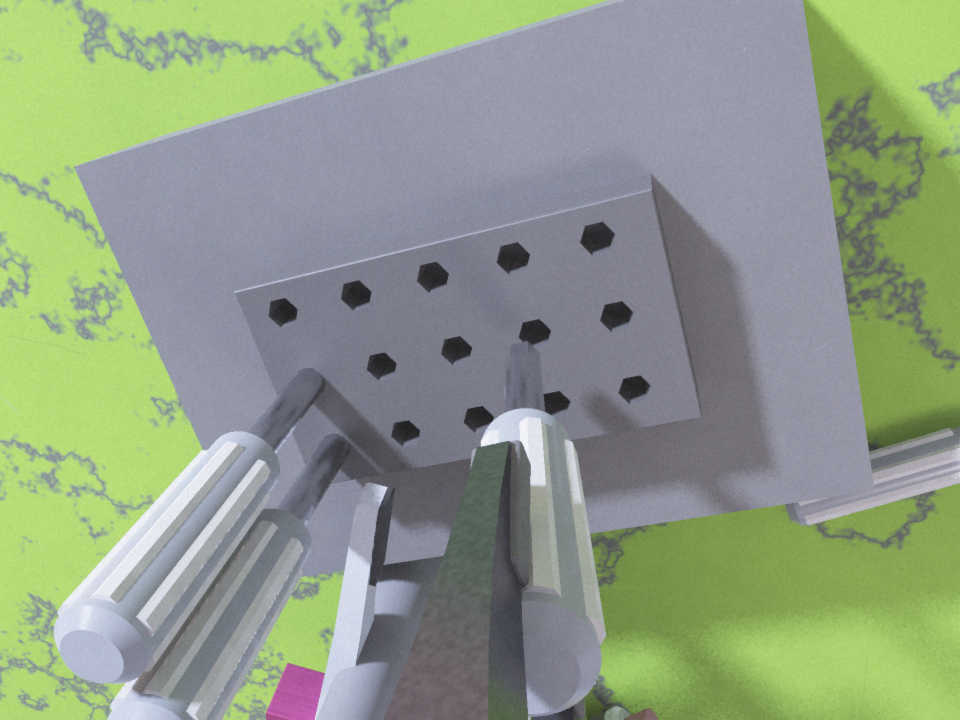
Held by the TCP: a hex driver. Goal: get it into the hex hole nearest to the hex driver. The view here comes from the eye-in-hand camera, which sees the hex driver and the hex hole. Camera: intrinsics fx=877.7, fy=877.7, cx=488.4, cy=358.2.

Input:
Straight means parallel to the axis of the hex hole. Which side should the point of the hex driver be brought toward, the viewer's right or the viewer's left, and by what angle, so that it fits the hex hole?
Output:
The viewer's right, 6°

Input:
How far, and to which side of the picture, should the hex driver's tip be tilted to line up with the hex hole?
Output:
6° to the right

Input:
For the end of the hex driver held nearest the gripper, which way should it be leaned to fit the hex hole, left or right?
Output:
left

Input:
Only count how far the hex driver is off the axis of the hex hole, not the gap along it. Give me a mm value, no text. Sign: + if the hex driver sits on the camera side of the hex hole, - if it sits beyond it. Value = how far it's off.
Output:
-1

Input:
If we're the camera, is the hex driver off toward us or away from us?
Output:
away from us

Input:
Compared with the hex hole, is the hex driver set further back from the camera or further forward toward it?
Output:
Further back

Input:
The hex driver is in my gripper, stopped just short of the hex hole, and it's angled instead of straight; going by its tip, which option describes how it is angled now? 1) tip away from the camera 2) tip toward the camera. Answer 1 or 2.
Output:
1

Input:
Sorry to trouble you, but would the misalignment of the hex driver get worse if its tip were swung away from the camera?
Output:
Yes

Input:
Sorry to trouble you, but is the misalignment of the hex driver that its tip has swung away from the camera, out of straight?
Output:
Yes

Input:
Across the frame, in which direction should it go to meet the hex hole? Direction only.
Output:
right

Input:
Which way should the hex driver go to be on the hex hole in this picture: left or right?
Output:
right

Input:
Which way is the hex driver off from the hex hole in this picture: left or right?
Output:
left
